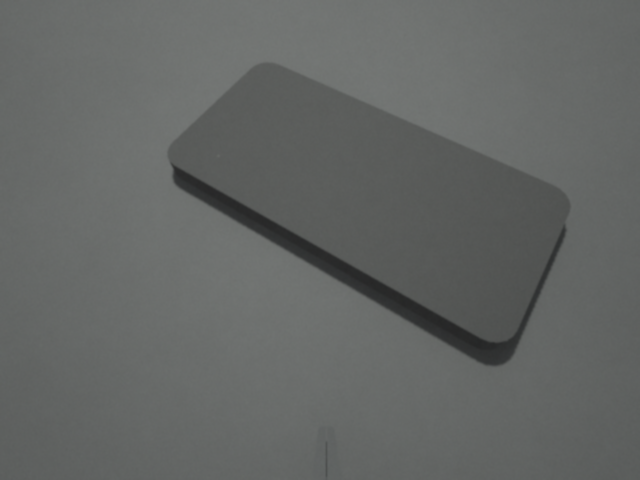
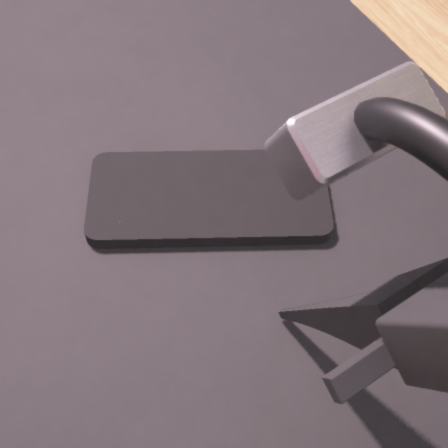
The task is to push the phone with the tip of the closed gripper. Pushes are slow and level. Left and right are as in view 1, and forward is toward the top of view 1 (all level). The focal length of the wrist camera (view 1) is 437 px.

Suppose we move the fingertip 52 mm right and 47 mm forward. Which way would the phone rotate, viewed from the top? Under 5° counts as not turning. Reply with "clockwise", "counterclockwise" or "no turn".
counterclockwise

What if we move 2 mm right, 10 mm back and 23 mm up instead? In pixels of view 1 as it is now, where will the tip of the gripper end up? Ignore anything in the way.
(336, 467)

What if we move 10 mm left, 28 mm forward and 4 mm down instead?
(295, 341)
